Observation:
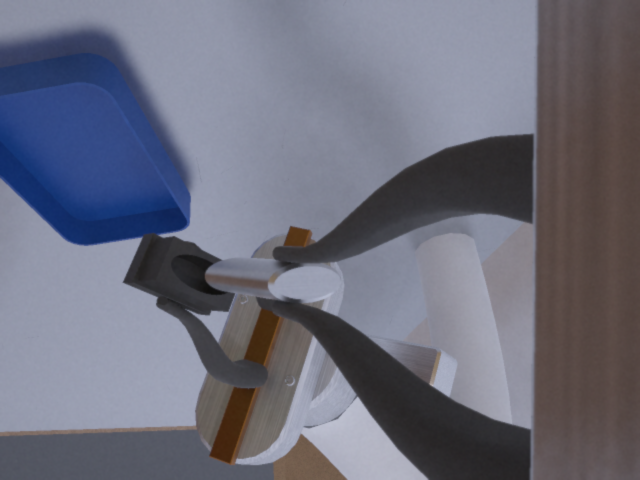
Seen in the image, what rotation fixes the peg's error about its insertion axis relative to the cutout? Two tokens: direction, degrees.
clockwise 25.1
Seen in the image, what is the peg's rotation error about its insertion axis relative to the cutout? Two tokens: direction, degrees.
anticlockwise 25.1
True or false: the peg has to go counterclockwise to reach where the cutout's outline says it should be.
False.
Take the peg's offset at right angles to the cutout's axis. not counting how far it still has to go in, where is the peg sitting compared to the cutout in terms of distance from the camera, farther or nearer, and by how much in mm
farther, 1 mm
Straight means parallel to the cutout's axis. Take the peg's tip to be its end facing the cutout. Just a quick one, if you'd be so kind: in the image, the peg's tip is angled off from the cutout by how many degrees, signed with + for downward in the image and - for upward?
-3.8°
